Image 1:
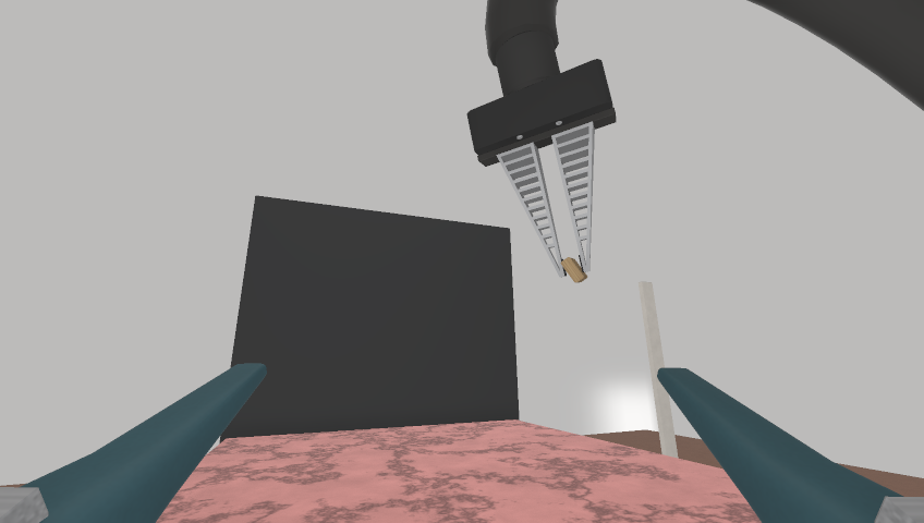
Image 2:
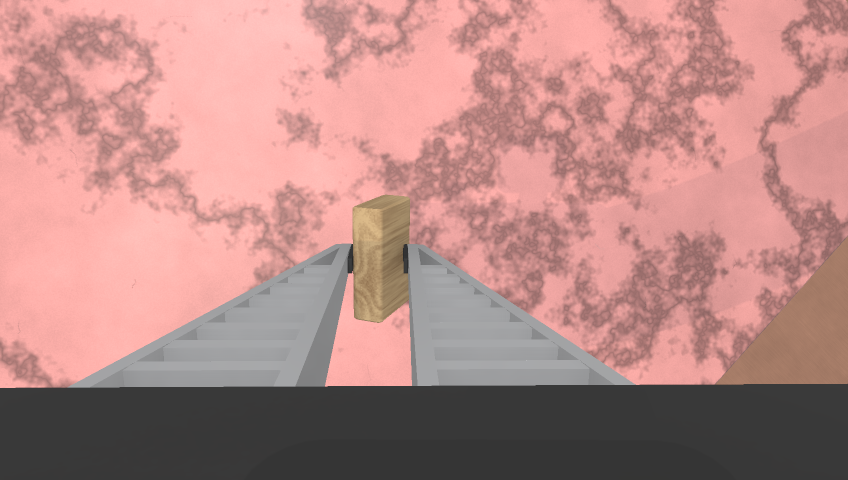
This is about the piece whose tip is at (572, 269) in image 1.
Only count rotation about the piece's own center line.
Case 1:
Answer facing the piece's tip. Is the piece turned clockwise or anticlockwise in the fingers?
anticlockwise
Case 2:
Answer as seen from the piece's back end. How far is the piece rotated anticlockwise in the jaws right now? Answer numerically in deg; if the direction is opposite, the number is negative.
-23
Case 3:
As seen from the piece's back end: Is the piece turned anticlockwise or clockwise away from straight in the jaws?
clockwise
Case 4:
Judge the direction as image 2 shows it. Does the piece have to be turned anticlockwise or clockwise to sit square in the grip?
anticlockwise
